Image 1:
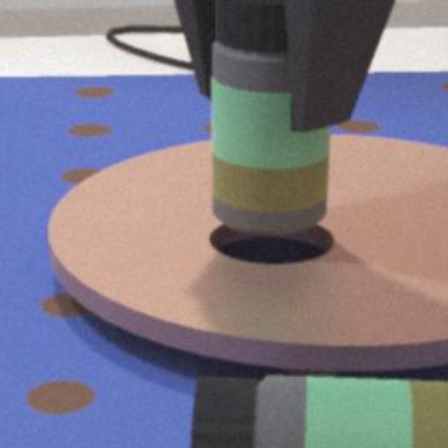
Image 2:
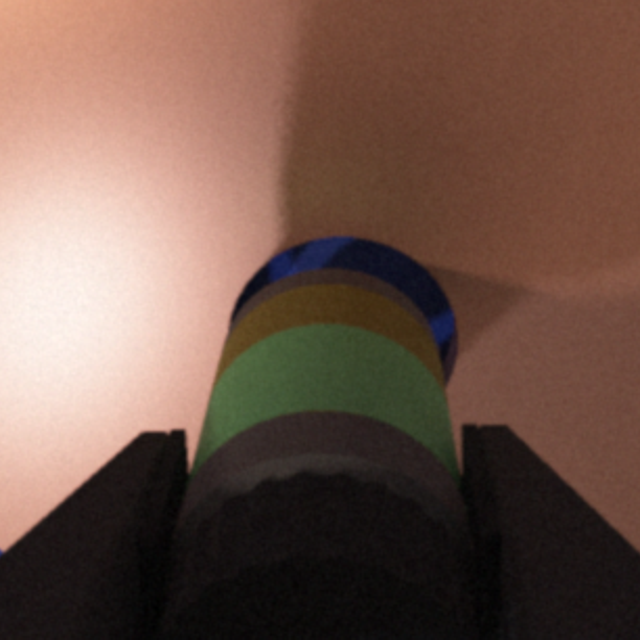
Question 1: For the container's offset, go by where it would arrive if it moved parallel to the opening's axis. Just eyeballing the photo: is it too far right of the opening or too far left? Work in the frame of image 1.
It's too far left.
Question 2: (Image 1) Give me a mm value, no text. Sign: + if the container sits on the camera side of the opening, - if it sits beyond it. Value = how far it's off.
-1.4
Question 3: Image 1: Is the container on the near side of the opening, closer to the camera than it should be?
No
